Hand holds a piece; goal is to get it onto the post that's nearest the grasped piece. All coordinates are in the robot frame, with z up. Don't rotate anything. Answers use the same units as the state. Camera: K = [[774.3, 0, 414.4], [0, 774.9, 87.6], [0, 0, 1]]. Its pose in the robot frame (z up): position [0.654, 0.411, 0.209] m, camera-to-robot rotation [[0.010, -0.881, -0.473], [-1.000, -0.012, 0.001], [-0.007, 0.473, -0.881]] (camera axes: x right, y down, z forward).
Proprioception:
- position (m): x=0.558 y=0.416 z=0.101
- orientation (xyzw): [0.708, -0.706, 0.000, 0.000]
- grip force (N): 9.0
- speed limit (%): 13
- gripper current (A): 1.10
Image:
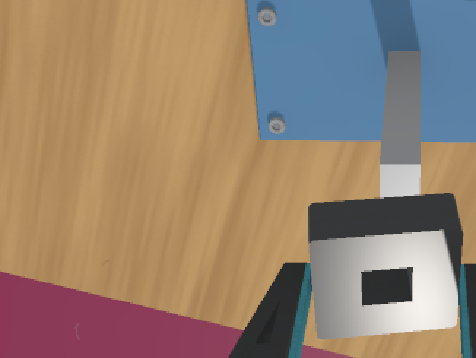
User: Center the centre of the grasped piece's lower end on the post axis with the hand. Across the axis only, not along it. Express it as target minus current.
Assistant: x=0.000 y=-0.003 z=0.000
